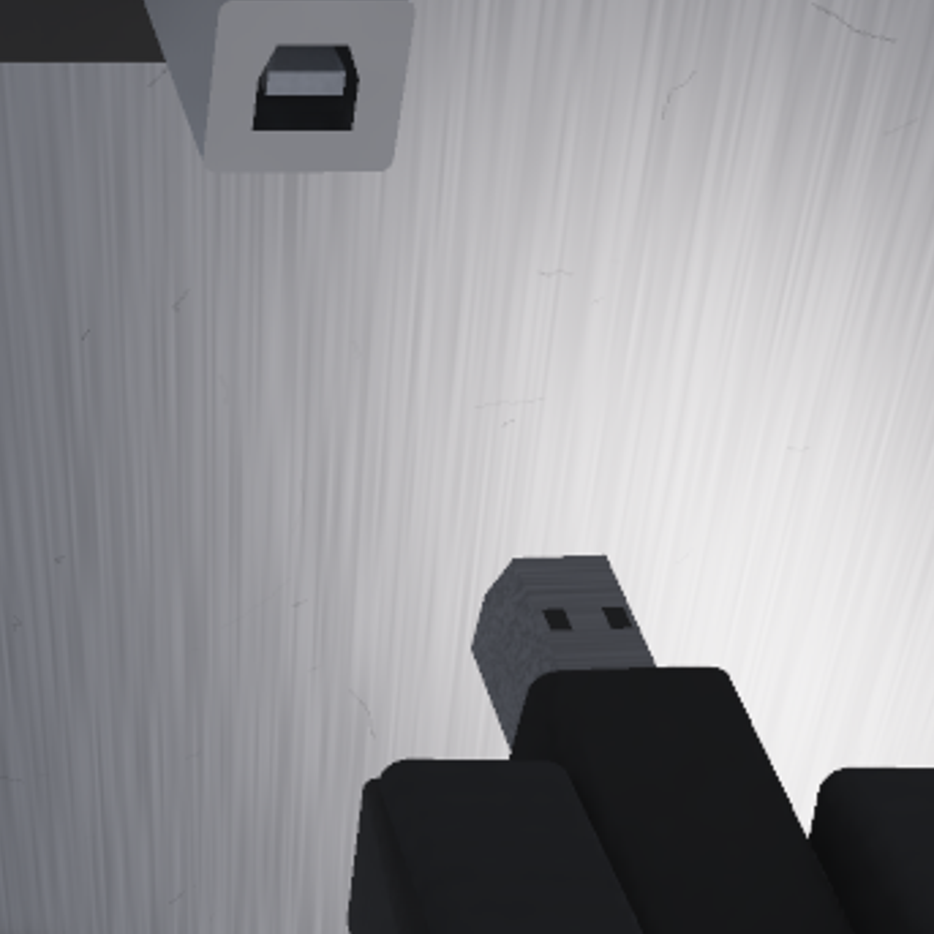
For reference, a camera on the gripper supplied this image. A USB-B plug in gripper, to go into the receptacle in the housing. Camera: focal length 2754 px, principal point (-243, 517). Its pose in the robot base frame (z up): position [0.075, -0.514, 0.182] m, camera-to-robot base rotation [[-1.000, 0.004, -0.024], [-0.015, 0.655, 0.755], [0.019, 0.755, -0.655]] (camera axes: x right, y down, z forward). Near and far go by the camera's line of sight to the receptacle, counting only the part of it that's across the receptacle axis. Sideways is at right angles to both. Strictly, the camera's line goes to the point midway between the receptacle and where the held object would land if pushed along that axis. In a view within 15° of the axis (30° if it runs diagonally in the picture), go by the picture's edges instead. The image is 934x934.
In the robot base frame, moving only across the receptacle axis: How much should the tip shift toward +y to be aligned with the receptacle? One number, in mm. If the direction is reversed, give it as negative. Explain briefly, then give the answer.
Move to the right ≈ -0.1 mm, along [-0.88, -0.46, -0.13]
Move away from the viewer ≈ -0.1 mm, along [-0.48, 0.84, 0.24]
y: -0.1 × -0.46 + -0.1 × 0.84 = 0.0 mm
Final answer: 0.0

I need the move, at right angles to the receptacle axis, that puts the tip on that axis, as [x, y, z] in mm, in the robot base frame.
[0.1, -0.1, 0.0]

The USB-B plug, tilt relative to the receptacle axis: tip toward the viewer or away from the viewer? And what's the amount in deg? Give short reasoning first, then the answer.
Tip at (546, 599)
20 mm back along its center line: (650, 846)
If it were straight, that would be at (643, 809)
The difference has a component of 39.0 px away from the viewer
At about 13.83 px/mm, that's 39.0 / 13.83 = 2.8 mm
Its rear end leans asin(2.8 / 20) = 8° that way, so its tip points toward the viewer
Final answer: toward, 8°

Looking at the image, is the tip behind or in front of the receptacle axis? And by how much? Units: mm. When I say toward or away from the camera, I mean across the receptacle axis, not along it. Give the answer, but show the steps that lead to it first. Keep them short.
Tip at (546, 599), receptacle at (307, 87)
Gap along the axis ≈ 74.4 mm
Pushed straight in, it lands at (309, 88)
Its miss has a component of 1.4 px away from the viewer
Scale that way ≈ 10.81 px/mm
Offset = 1.4 / 10.81 = 0.1 mm
Final answer: behind, 0.1 mm

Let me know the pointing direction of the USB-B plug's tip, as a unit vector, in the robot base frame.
[0.05, 0.15, -0.99]
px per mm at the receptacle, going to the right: 12.5
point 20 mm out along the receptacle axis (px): (357, 195)
